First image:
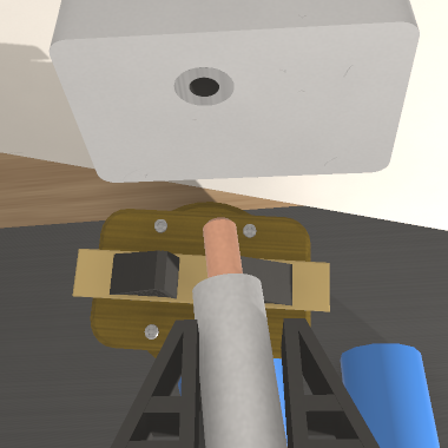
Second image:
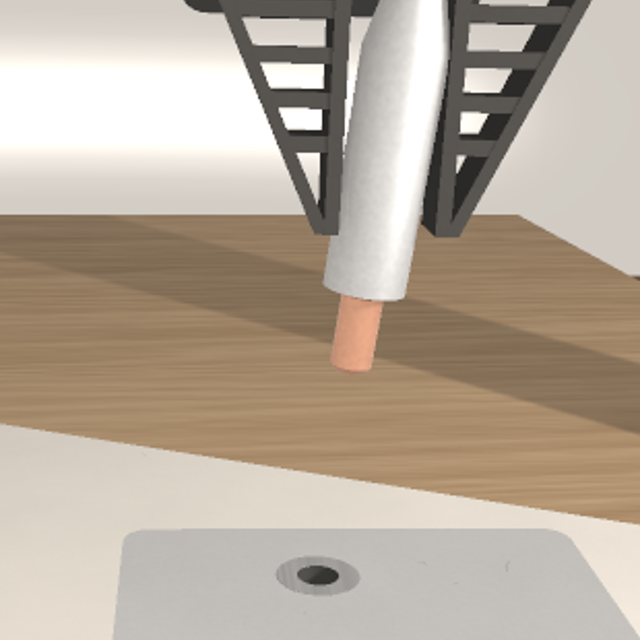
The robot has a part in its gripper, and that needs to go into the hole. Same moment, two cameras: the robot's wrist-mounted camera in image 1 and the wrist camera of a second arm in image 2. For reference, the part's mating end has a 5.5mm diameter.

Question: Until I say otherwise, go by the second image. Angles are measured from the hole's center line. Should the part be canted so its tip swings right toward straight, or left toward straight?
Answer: Right

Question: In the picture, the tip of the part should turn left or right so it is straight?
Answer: right

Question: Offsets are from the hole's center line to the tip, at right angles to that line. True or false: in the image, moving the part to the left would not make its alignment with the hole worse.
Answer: True

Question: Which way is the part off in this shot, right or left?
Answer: It's off to the right.

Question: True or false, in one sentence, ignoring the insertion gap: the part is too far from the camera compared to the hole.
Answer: True, it is too far from the camera.
